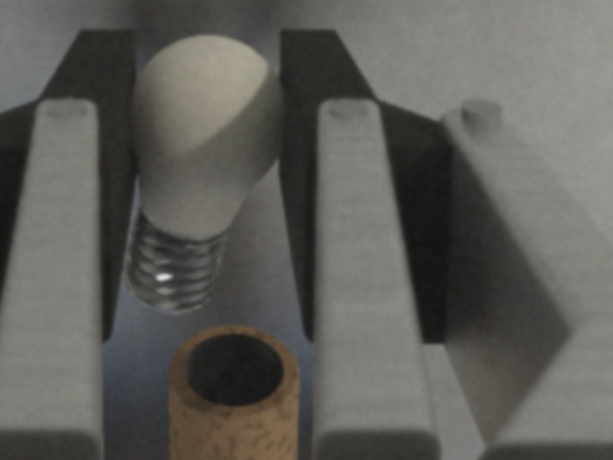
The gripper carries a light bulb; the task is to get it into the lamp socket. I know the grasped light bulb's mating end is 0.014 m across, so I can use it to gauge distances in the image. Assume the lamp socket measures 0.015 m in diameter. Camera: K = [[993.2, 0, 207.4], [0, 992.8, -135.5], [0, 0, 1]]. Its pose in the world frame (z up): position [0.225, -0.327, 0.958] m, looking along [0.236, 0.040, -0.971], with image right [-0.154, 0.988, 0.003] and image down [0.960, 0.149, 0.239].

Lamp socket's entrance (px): (234, 368)
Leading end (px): (167, 283)
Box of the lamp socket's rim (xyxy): [184, 333, 284, 406]
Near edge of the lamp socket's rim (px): (235, 406)
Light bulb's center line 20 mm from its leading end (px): (195, 169)
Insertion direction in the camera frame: [0.00, 0.97, 0.24]
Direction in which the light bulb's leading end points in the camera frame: [-0.21, 0.94, 0.27]
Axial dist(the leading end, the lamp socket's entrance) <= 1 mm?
No
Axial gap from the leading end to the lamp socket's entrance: 12 mm
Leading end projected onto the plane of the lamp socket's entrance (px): (168, 349)
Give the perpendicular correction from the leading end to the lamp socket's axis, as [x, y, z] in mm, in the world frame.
[-1.5, 9.9, 3.9]
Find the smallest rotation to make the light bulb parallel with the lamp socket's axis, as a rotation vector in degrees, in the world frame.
[0, -2, 12]
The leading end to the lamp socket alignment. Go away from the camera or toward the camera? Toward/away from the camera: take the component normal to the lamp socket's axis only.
Toward
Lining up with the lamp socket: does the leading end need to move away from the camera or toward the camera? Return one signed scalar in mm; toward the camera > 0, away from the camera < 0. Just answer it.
4
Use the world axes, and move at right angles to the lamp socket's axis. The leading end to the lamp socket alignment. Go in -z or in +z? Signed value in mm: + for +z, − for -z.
4
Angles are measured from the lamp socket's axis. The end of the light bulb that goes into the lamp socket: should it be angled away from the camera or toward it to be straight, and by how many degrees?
Toward the camera, 2°
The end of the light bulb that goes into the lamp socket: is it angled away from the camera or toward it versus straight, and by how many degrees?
Away from the camera, 2°
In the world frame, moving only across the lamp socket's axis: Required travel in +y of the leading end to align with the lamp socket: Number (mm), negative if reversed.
10
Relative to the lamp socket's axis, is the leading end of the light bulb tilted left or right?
Left
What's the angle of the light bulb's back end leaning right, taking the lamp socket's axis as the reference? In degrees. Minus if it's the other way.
12
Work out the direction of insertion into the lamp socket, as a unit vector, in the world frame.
[0.99, 0.15, 0.00]
